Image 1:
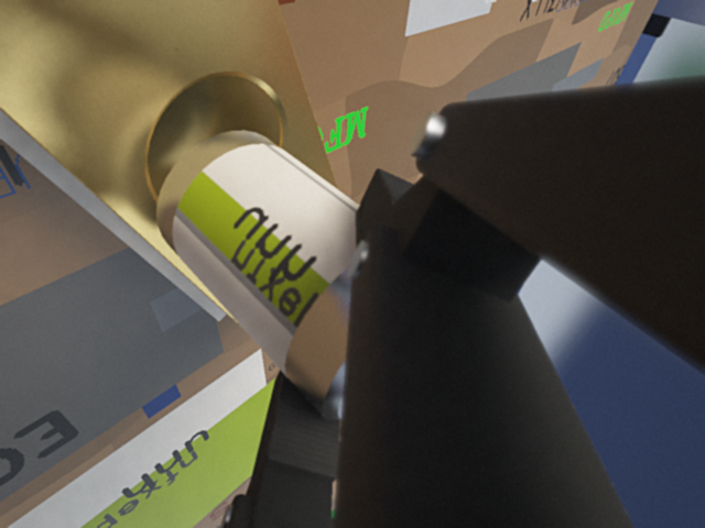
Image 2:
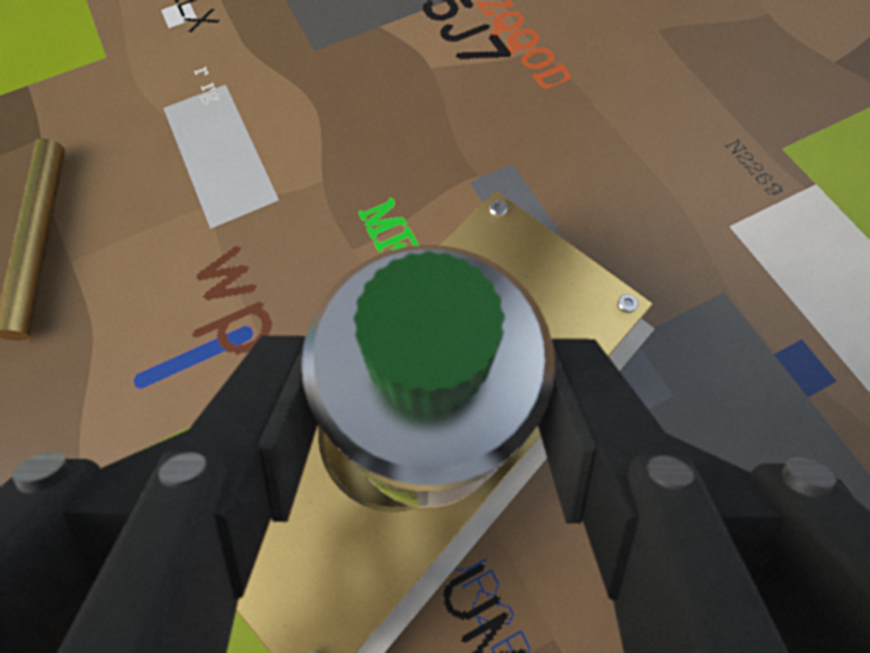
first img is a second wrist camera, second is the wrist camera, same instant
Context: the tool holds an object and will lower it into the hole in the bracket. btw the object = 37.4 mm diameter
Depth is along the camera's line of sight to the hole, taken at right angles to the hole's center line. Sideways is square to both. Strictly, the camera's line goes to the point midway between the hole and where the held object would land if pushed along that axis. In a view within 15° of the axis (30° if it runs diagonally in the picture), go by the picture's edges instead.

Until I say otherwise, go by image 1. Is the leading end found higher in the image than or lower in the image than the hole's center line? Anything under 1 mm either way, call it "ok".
lower
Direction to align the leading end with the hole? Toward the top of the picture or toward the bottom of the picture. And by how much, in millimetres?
up, 9 mm
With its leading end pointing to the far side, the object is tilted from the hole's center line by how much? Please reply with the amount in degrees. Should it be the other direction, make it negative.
-1
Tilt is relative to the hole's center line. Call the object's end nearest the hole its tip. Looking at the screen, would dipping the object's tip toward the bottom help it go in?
Yes
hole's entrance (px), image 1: (225, 155)
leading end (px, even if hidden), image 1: (223, 195)
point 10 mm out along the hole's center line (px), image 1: (248, 172)
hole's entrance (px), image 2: (396, 428)
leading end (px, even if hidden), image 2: (428, 431)
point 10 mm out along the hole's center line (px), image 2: (392, 420)
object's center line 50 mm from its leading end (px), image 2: (428, 374)
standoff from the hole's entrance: 6 mm
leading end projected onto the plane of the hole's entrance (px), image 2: (428, 435)
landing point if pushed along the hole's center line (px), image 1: (211, 185)
